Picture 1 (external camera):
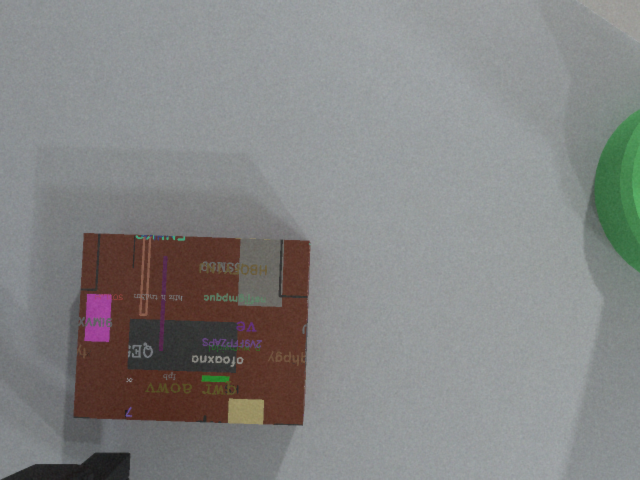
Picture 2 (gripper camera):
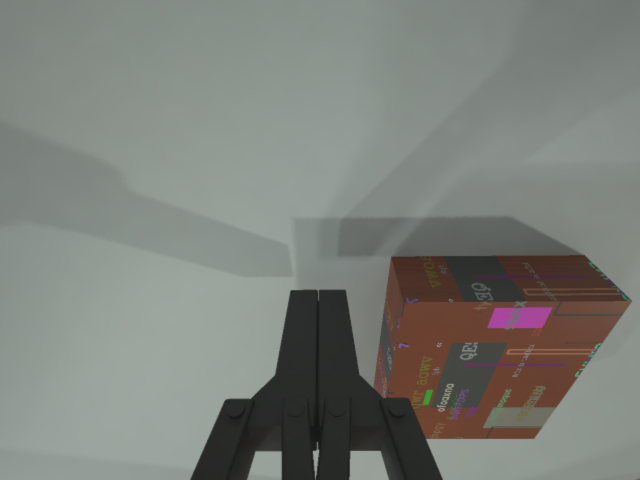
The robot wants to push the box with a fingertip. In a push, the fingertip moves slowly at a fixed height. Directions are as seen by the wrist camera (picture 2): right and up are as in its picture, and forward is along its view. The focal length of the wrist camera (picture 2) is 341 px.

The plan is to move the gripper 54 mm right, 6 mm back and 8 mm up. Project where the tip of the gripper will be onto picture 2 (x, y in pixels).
(470, 285)

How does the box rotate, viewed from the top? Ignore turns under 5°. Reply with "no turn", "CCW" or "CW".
CW
